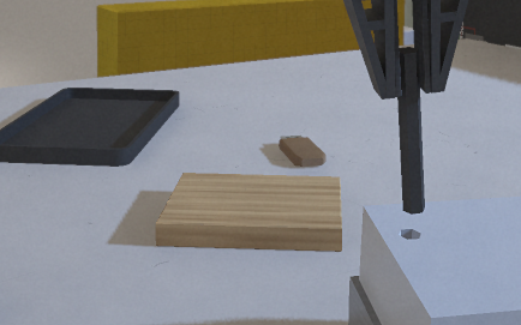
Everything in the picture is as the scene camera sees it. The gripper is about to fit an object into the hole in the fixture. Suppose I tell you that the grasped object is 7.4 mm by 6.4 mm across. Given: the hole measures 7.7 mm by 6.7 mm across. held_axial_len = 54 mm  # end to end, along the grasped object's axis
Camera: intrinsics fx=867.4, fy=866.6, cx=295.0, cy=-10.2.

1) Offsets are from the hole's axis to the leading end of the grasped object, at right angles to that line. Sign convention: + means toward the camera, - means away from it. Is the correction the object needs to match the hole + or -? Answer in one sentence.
The correction is -.
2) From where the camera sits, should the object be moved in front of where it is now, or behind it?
behind
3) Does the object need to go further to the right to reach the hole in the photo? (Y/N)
N
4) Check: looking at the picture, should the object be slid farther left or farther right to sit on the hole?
Farther left
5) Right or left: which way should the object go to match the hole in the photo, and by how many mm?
Left, 0.7 mm
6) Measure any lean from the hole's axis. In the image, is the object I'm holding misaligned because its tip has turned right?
Yes
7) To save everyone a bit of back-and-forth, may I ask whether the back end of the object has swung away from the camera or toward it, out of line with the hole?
Toward
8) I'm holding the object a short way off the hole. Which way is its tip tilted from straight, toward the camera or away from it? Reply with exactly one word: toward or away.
away
